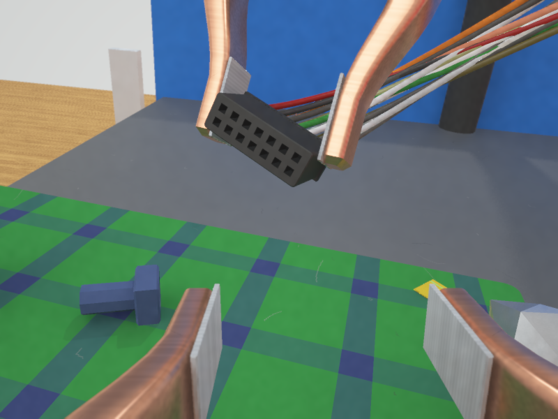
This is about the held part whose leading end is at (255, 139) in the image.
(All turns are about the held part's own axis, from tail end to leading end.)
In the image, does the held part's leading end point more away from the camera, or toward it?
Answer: Toward
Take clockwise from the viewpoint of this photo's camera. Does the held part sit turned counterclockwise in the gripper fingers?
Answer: No
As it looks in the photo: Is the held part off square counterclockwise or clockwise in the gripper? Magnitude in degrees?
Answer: 20.5 degrees clockwise
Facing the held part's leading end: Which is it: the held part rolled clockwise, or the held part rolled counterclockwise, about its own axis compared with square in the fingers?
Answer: Clockwise
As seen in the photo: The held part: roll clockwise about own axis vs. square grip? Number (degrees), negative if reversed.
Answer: 20.5
